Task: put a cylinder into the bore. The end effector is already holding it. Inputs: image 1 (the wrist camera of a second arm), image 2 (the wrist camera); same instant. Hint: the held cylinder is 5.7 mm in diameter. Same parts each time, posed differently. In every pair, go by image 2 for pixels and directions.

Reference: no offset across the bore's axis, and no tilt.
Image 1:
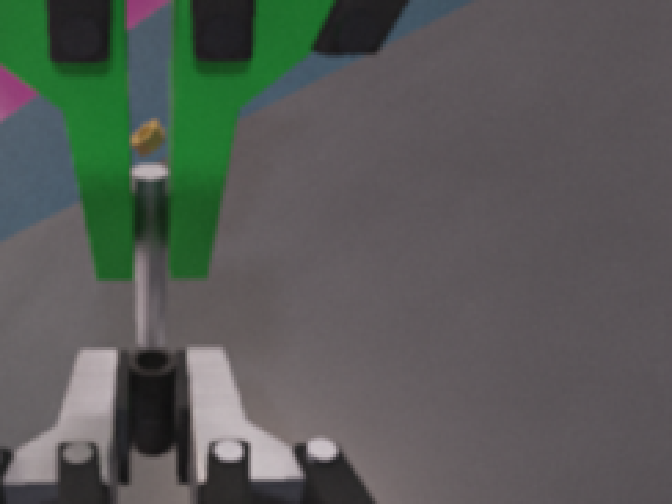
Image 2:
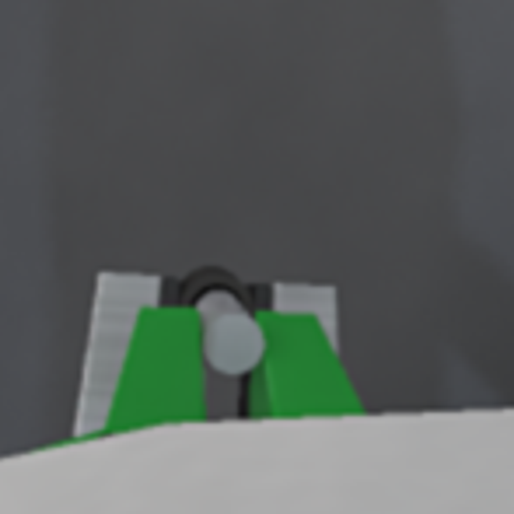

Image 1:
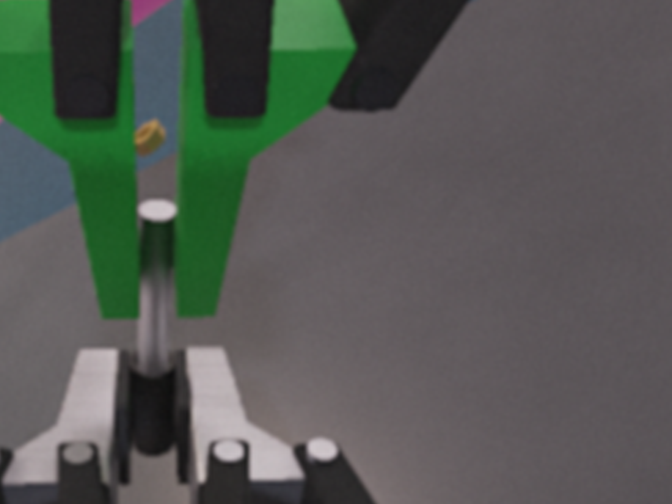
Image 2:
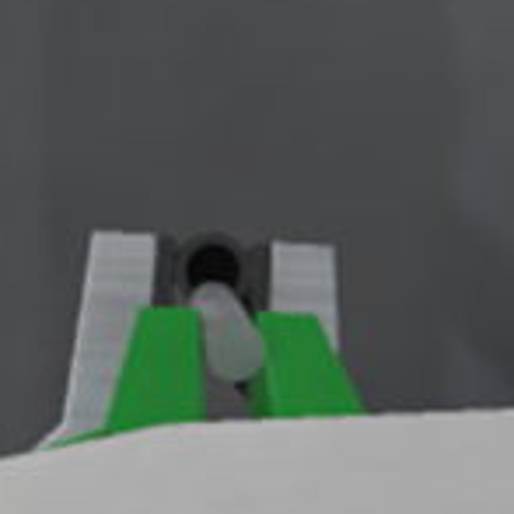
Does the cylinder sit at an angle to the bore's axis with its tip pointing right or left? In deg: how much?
Left, 1°

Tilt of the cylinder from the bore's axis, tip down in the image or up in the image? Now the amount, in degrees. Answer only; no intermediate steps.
Up, 4°

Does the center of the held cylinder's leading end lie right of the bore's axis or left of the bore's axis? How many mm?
Left, 0.1 mm
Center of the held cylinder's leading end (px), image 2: [212, 306]
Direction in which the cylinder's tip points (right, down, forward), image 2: [-0.07, -0.02, 1.00]

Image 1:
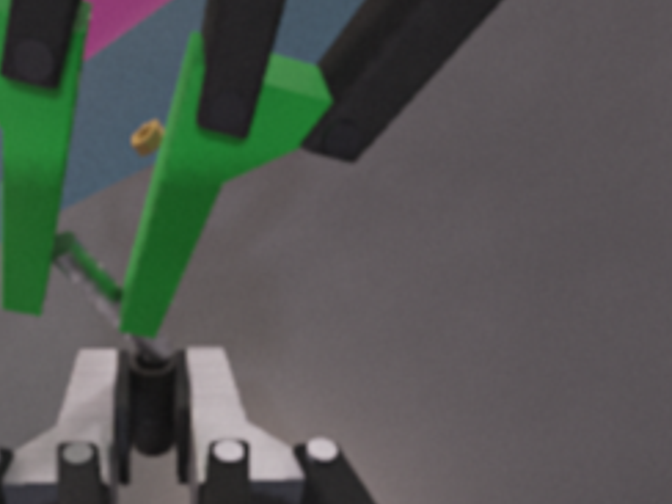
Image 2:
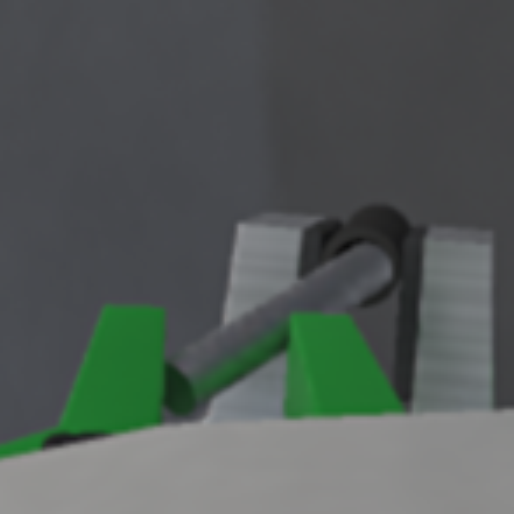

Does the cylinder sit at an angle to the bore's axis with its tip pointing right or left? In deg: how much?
Right, 29°

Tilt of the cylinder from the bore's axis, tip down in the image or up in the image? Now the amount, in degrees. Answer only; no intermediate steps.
Up, 14°

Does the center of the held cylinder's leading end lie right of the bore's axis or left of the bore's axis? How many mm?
Right, 1.5 mm
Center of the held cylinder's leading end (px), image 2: [371, 266]
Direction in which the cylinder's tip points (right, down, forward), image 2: [0.65, -0.30, 0.70]

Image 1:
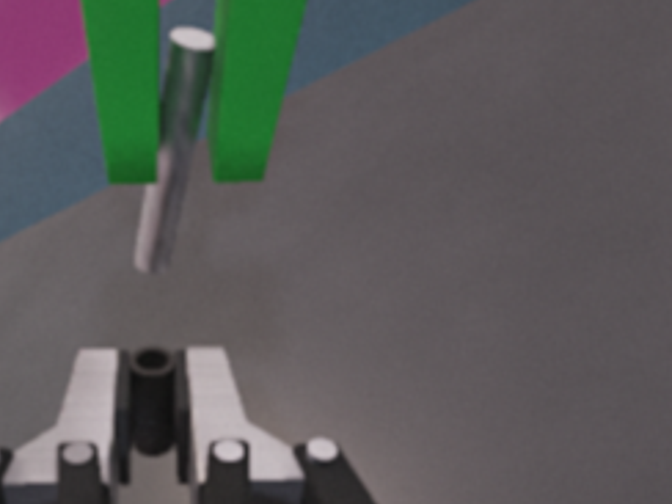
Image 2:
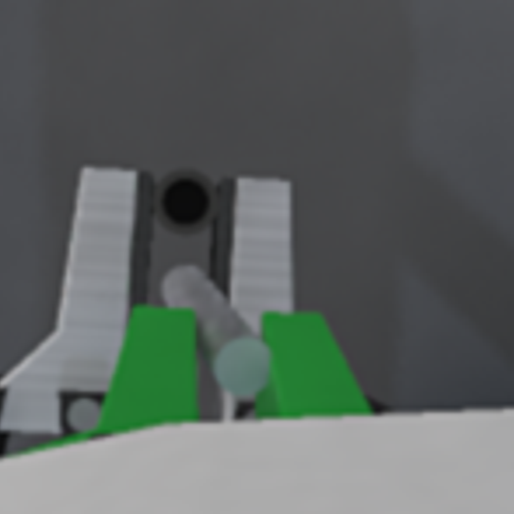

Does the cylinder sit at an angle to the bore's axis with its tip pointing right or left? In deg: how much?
Left, 9°

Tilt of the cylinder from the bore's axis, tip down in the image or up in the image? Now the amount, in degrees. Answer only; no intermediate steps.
Up, 9°

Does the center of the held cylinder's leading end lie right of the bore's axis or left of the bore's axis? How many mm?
Left, 0.5 mm
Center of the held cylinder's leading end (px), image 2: [185, 288]
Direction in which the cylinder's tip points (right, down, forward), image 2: [-0.19, -0.13, 0.97]
